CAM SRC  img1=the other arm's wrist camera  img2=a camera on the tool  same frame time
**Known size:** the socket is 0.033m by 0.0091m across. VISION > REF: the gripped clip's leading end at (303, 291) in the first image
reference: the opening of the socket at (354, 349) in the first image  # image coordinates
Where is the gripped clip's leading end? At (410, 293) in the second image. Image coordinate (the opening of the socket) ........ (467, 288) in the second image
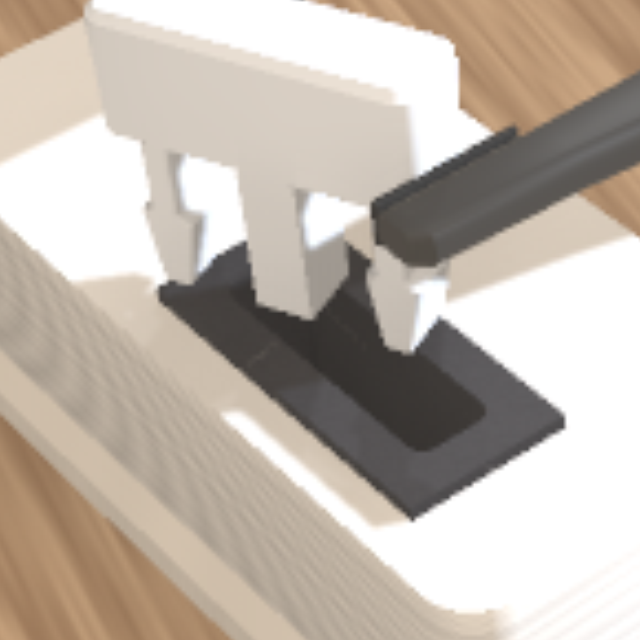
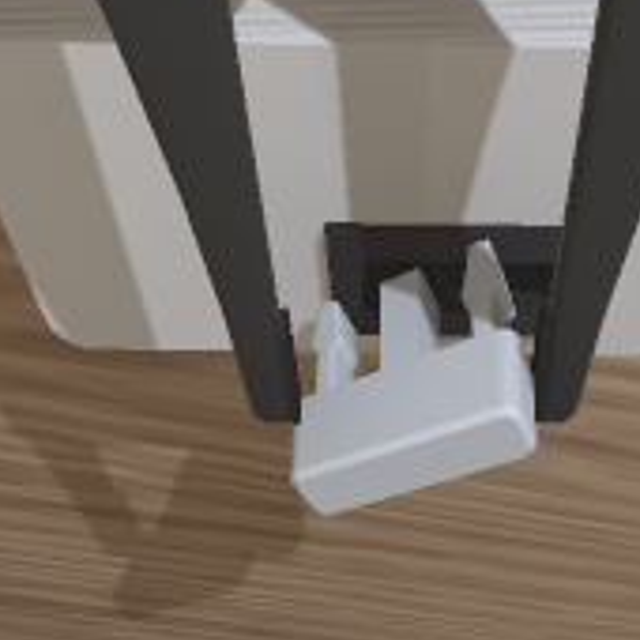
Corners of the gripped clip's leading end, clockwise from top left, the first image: (202, 232), (446, 306), (410, 354), (163, 277)
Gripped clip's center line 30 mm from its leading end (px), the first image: (269, 51)
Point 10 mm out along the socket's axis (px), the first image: (344, 273)
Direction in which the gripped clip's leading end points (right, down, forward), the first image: [0.04, 0.69, 0.72]
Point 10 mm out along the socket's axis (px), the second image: (467, 337)
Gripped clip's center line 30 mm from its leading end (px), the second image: (410, 450)
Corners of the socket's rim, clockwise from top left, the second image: (359, 260), (578, 263), (568, 313), (362, 311)
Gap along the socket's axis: 1.7 mm
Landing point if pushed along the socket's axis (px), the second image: (410, 285)
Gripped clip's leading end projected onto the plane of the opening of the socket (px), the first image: (305, 304)

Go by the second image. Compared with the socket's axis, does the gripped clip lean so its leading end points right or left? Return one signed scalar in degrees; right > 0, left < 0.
-0.9

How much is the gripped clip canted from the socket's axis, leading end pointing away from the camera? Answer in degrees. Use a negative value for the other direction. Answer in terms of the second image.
-0.1

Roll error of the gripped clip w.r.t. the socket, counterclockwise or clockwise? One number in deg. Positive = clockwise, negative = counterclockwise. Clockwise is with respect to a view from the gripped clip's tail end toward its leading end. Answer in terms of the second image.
-24.4

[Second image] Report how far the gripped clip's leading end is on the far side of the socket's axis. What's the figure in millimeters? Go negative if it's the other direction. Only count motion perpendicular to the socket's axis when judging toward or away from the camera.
-0.6

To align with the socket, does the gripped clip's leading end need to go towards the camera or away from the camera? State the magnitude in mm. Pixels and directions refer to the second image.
Away, 0.6 mm

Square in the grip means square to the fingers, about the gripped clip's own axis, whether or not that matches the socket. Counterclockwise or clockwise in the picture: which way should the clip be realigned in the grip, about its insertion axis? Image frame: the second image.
clockwise

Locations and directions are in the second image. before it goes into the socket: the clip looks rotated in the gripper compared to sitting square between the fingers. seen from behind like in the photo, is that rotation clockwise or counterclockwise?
counterclockwise

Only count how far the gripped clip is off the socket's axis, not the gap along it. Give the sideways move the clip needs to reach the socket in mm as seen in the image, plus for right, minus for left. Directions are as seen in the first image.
+4.2 mm

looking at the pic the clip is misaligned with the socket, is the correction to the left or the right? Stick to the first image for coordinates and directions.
to the right
